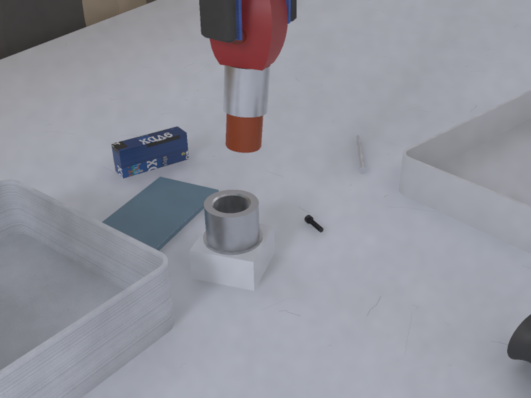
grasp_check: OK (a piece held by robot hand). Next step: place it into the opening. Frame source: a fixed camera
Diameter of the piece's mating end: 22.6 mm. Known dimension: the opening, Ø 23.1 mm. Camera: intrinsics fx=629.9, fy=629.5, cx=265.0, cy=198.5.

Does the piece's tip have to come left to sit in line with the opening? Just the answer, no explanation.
Yes

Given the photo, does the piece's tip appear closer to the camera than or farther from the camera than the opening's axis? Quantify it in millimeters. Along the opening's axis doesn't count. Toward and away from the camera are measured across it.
Farther, 11.3 mm

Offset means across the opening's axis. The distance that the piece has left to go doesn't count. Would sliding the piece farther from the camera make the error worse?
Yes

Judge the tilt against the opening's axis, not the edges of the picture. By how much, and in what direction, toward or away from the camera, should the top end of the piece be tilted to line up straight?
4° toward the camera

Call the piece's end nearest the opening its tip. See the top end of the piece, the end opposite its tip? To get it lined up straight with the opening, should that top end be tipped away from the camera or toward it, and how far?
Toward the camera, 4 degrees.

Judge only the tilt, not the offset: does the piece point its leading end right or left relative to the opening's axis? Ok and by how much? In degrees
Left, 4°

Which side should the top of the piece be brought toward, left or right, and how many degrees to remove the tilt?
Left, 4°
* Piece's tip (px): [243, 146]
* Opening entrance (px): [231, 203]
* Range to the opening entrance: 40.4 cm
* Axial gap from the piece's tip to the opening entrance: 34.3 mm
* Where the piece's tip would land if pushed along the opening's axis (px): [245, 193]
